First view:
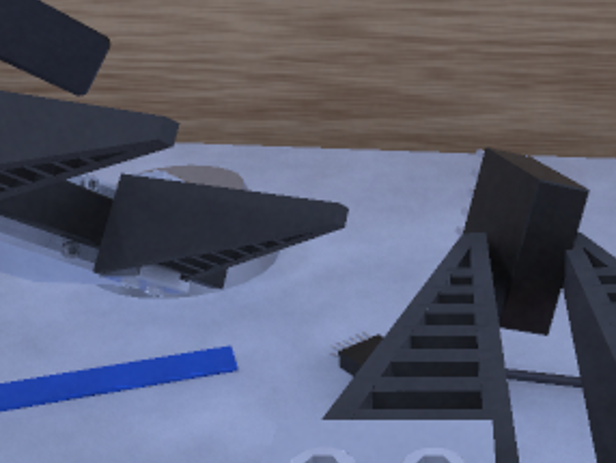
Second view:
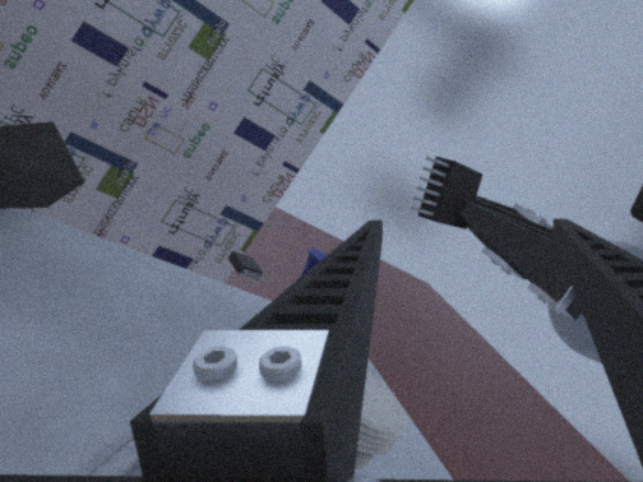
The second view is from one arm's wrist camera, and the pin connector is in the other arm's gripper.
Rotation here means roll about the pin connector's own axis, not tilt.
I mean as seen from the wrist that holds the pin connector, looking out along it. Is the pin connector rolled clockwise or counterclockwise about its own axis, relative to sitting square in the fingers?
Clockwise

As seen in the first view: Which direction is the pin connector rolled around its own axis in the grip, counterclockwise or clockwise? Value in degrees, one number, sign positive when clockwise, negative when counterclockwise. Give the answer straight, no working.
16

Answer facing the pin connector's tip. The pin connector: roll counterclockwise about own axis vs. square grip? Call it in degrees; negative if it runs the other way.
16

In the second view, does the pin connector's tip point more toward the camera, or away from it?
Toward
